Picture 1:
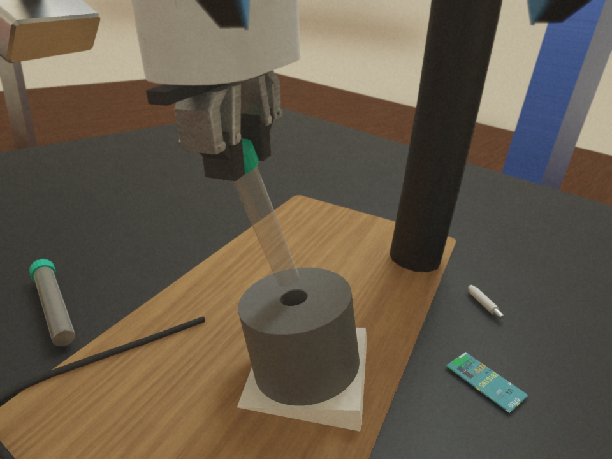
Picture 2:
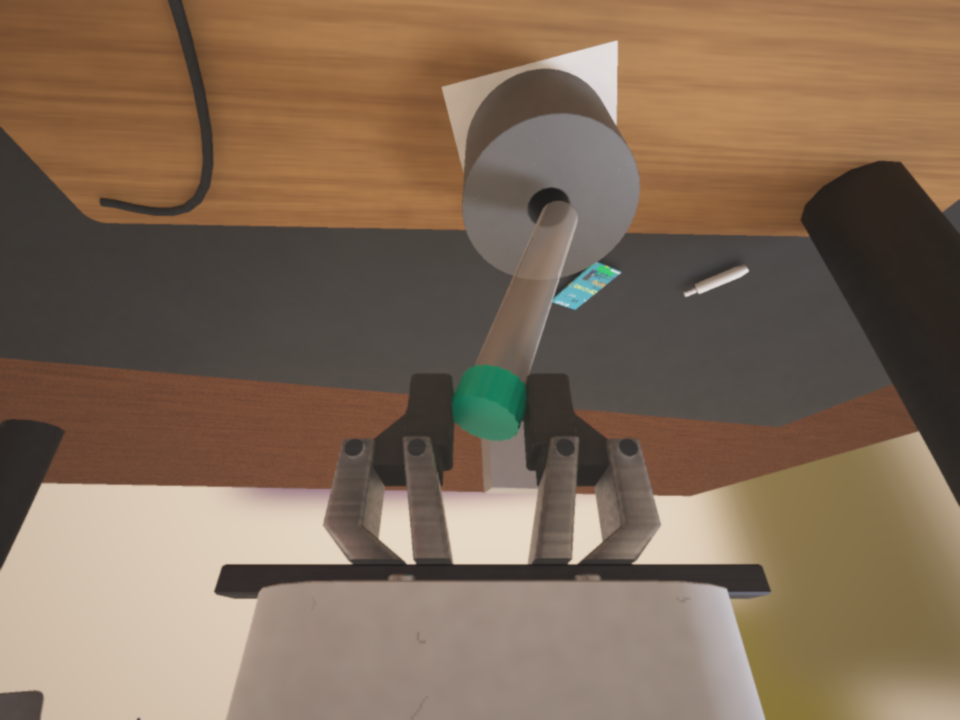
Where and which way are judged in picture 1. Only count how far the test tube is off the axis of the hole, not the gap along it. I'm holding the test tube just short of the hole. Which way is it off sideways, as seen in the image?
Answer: Left.
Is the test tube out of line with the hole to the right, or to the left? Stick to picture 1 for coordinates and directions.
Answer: left
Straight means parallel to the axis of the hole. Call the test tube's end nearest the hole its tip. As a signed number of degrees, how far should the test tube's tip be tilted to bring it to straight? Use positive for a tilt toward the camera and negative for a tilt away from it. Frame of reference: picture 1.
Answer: +16°
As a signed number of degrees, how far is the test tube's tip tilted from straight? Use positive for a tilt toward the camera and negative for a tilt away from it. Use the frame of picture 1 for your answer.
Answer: -16°
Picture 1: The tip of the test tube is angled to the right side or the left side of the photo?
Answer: It is angled to the right side.
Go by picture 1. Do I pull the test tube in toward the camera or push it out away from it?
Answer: Pull it in toward the camera, 4.0 mm.
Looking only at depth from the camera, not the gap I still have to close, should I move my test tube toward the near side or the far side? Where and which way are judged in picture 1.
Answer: Toward the near side.
